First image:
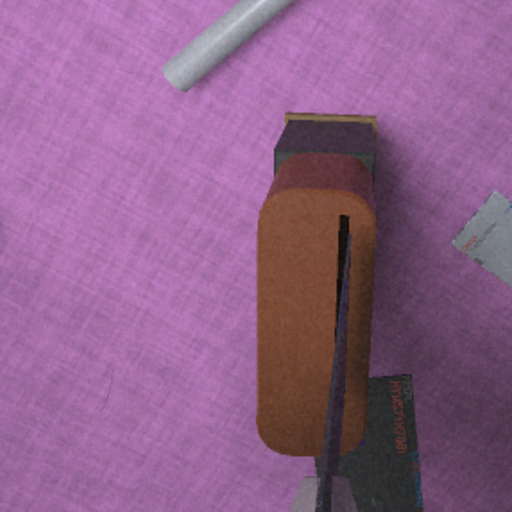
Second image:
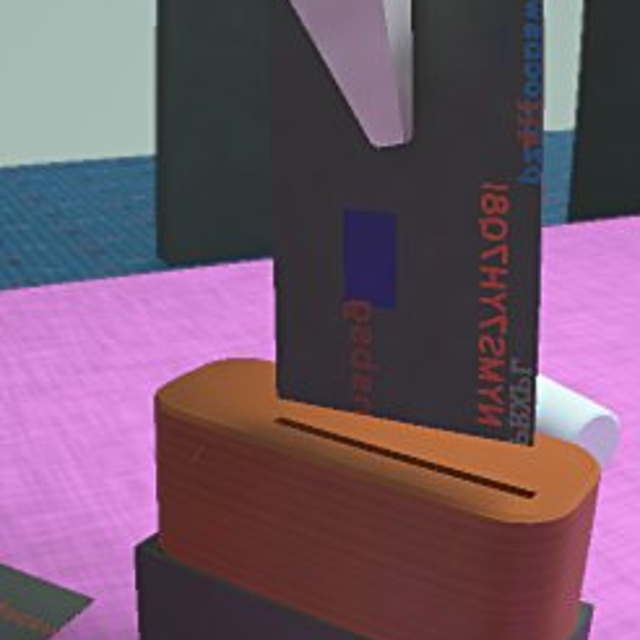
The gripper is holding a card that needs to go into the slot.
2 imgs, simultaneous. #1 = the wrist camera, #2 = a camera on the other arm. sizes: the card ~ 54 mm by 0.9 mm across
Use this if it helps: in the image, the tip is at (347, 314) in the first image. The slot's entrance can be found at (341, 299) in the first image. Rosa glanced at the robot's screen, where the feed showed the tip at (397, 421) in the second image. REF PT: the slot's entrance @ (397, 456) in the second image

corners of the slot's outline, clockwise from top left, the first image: (339, 215), (349, 215), (342, 379), (333, 378)
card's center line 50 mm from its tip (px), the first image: (330, 478)
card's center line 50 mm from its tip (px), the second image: (398, 149)
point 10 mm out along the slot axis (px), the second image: (401, 408)
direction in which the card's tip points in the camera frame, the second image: [0.02, 0.98, 0.19]
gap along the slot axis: 8 mm
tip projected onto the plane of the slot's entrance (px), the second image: (395, 460)
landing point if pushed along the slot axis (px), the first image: (347, 298)
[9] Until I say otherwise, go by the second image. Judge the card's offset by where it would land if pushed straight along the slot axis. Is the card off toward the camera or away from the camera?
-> toward the camera
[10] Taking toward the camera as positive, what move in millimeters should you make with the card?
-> -2 mm
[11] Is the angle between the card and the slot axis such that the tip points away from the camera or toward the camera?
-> toward
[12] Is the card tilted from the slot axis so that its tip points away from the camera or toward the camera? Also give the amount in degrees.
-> toward, 5°
